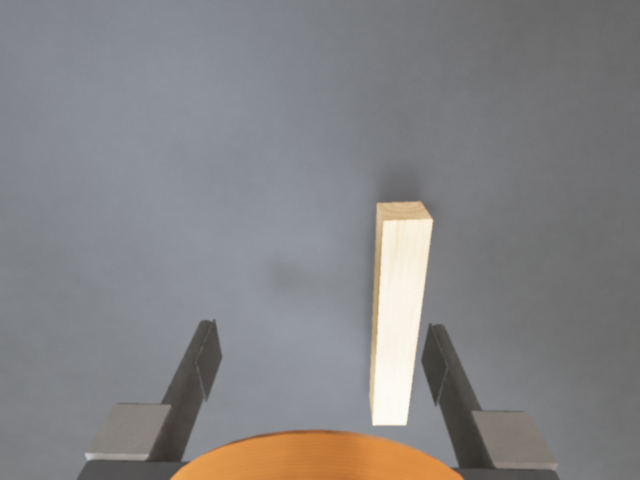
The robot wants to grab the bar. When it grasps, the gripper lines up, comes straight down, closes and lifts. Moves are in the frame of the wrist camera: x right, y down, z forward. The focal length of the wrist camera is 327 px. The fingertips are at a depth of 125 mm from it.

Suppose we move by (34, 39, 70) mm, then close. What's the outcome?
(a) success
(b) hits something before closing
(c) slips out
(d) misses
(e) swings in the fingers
a

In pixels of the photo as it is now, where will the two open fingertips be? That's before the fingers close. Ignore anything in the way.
(312, 368) and (444, 371)

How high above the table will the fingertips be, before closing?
8 mm

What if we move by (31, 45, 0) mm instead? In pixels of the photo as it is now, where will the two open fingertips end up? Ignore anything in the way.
(298, 455) and (505, 459)

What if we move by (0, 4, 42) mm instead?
(244, 321) and (398, 324)
